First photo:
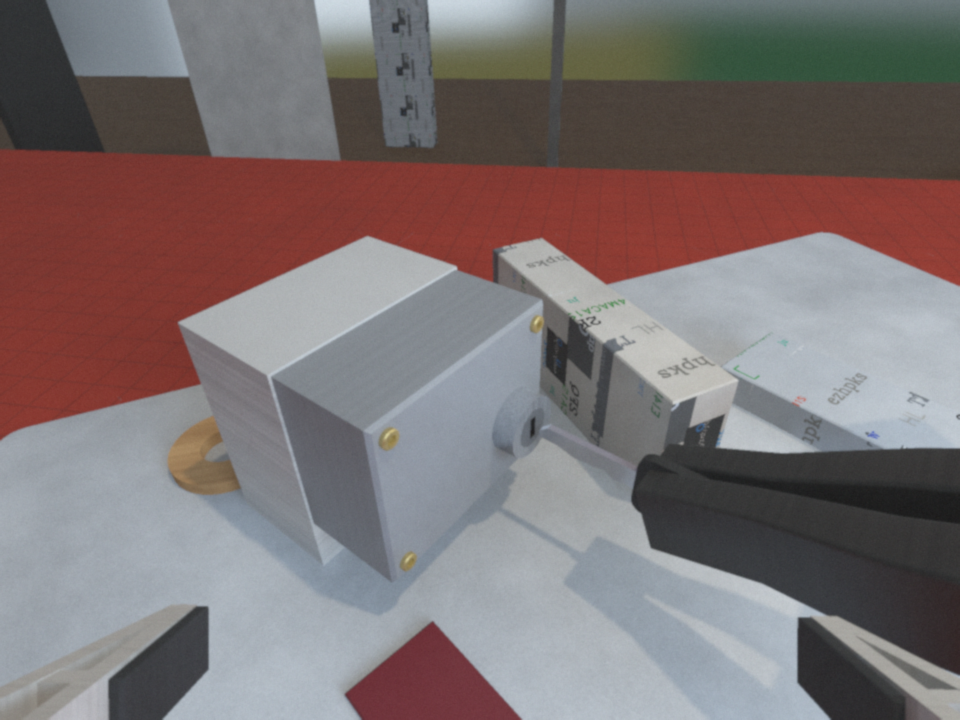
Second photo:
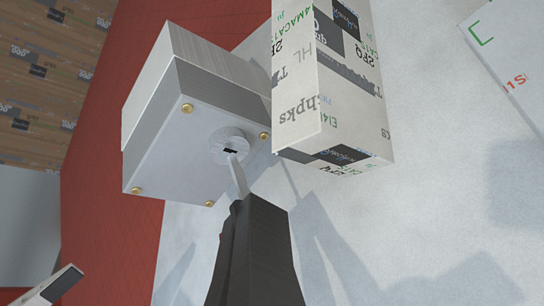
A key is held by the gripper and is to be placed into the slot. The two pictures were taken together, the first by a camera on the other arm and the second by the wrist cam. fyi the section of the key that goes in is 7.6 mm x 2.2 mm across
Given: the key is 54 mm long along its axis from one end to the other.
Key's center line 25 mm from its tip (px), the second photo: (244, 190)
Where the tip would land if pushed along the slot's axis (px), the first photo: (533, 427)
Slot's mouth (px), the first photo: (532, 427)
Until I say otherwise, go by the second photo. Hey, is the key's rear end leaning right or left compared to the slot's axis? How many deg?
Right, 1 degree
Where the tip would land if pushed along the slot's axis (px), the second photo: (231, 150)
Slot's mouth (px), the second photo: (230, 151)
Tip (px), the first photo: (540, 431)
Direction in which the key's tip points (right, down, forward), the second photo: [-0.31, -0.70, 0.65]
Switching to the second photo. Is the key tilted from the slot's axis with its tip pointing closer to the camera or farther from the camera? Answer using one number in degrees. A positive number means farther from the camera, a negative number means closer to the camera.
-1
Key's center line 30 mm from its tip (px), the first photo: (627, 474)
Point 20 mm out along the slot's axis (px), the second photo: (238, 178)
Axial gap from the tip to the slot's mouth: 2.8 mm
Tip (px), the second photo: (232, 154)
